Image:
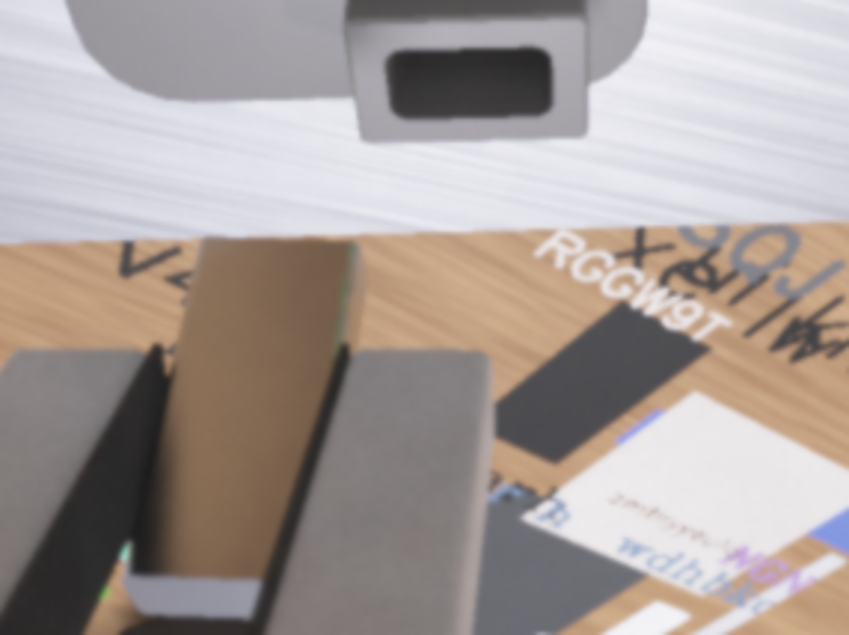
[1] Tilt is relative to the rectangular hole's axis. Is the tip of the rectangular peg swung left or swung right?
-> It's swung right.

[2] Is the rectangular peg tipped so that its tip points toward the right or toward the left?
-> Its tip points toward the right.

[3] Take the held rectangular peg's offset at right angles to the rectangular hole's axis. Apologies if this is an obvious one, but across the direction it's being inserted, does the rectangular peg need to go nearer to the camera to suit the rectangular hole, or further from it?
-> nearer

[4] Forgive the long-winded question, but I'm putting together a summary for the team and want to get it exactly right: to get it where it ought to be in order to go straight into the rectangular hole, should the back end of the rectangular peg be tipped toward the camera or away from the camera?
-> Toward

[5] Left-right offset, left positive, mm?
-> 15.3 mm

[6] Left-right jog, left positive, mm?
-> -15.3 mm
